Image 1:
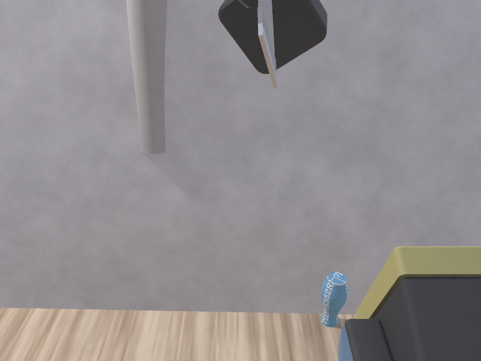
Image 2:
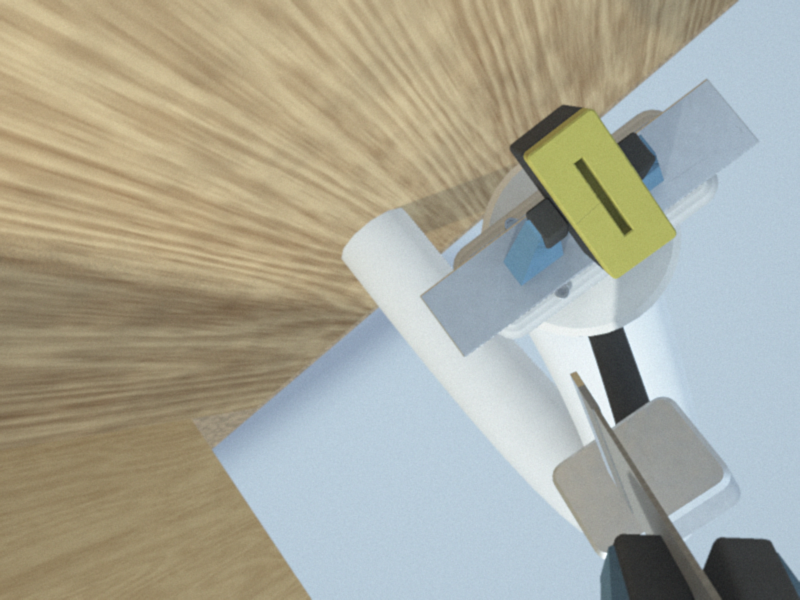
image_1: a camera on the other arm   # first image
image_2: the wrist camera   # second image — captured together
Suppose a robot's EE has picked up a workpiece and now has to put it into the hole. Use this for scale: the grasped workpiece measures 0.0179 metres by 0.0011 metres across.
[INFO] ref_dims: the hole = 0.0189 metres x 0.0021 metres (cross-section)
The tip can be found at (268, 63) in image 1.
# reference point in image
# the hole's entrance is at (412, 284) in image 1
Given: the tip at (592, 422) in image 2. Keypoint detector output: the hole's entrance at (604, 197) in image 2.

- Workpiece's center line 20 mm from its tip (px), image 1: (266, 9)
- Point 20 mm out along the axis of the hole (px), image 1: (392, 197)
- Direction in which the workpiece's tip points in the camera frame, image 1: [0.01, 0.86, -0.51]
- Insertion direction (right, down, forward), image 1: [0.00, 0.82, -0.57]
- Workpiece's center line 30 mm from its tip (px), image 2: (681, 569)
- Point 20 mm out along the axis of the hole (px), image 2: (636, 214)
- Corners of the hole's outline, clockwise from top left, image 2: (574, 163), (582, 157), (633, 229), (624, 235)
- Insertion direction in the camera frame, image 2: [-0.04, -0.30, 0.95]
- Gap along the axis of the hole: 54 mm
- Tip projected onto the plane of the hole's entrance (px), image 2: (523, 308)
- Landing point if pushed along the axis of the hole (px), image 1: (277, 264)
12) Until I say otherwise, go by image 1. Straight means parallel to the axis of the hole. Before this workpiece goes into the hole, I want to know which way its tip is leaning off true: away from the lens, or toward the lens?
Away from the lens
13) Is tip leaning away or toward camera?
away
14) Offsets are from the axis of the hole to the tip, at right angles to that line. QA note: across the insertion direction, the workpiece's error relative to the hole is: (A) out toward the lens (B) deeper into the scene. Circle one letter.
A
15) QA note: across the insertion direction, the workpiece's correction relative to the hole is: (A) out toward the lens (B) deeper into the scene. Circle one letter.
B
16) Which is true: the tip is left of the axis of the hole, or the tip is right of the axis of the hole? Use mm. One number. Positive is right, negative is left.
-24
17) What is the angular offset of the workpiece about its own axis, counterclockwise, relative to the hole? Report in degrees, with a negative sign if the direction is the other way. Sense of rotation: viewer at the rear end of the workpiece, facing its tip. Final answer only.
-14
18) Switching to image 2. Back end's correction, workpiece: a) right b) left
b
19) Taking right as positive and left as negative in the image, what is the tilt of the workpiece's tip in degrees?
-2°
